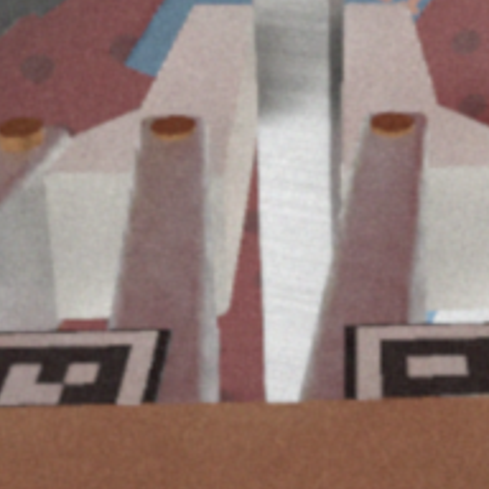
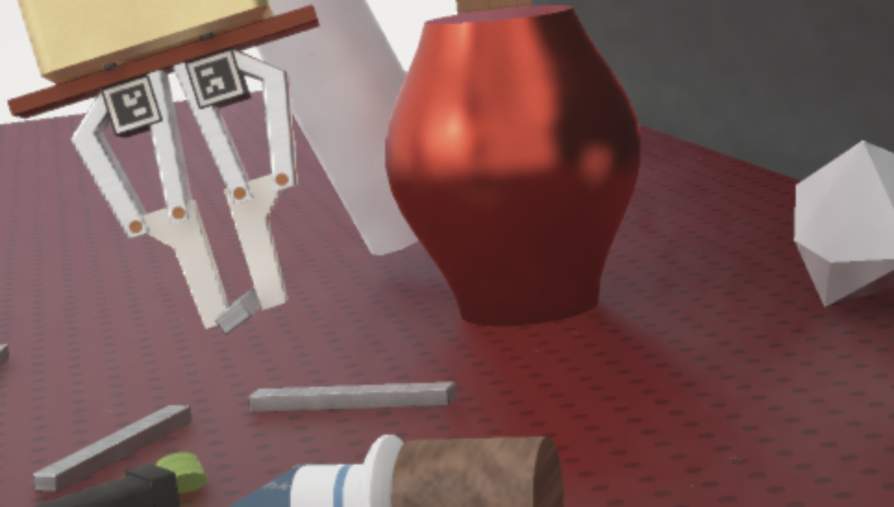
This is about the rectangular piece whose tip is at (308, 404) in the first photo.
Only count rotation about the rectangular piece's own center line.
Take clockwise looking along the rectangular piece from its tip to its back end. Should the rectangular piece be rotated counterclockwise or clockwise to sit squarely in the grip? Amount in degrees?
clockwise, 18 degrees
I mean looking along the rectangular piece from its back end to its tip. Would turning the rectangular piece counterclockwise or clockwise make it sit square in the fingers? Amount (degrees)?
counterclockwise, 18 degrees
